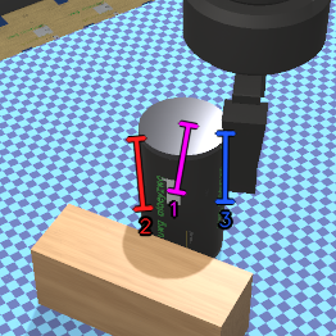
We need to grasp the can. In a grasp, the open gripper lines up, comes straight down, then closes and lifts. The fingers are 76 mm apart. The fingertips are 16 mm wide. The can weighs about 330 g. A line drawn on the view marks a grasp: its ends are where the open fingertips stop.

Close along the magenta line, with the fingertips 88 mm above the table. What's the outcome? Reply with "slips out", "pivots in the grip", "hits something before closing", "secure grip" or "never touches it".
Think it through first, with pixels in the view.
Open fingertips: [176, 191] and [188, 124]
Way in: clear.
The fingers overlap it by 34 mm from their tips.
Width at the pads: 65 mm
Once gripped, the pads press on it head-on.
Weight: about 330 g
Center of mass: [182, 185], 0 mm horizontally from the middle of where it's gripped
The pads can hold that.
Answer: secure grip
